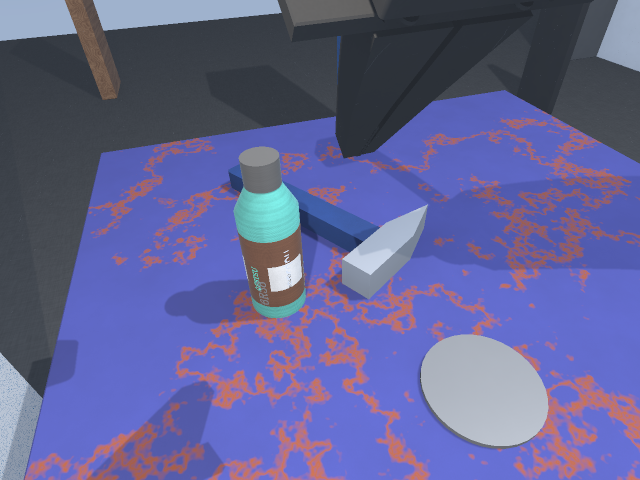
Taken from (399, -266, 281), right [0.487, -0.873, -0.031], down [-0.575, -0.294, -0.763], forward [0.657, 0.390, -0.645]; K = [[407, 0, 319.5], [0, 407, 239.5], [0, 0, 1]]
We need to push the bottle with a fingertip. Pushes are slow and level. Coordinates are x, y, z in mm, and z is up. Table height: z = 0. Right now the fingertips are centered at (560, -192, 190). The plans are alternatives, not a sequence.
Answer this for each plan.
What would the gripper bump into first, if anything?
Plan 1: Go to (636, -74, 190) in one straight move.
Nothing
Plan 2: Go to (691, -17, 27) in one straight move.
The bottle
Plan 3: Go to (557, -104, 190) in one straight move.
Nothing
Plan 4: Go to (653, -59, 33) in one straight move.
The bottle
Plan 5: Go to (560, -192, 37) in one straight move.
Nothing
